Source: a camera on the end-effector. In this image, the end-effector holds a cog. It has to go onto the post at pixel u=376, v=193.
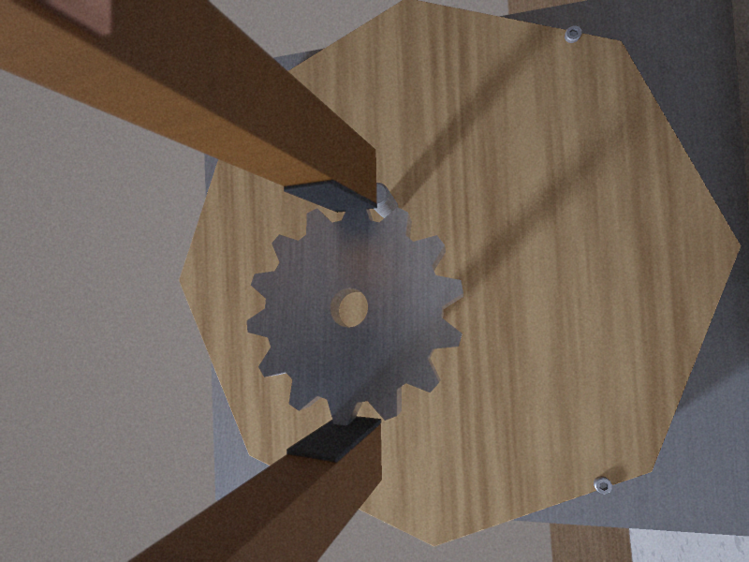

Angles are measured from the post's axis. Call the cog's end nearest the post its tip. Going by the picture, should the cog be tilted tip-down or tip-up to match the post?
tip-up
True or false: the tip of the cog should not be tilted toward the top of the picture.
False
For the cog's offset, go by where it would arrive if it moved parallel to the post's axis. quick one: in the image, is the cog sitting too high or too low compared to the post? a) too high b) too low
b
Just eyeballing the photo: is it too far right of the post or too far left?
It's too far right.
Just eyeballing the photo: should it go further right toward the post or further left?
It should go further left.
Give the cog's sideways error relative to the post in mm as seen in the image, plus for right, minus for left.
+3.0 mm
